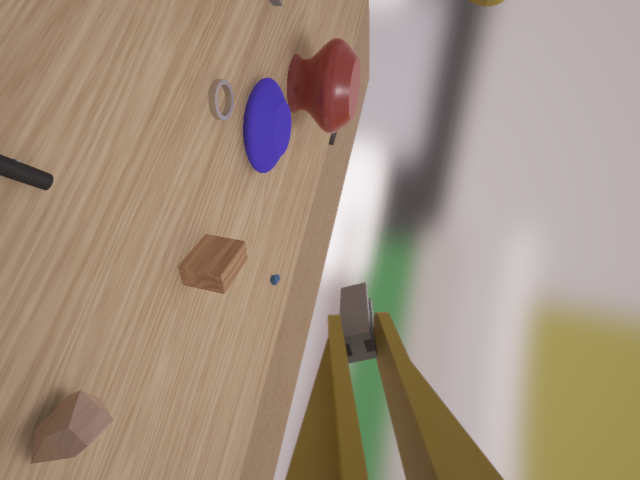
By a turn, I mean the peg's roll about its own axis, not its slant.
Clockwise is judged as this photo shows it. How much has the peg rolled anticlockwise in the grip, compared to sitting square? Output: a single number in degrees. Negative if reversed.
15
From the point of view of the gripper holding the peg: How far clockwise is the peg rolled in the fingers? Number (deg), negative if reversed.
-15
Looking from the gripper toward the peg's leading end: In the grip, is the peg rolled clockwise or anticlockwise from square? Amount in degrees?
15 deg anticlockwise
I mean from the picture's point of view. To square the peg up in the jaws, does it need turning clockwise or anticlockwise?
clockwise
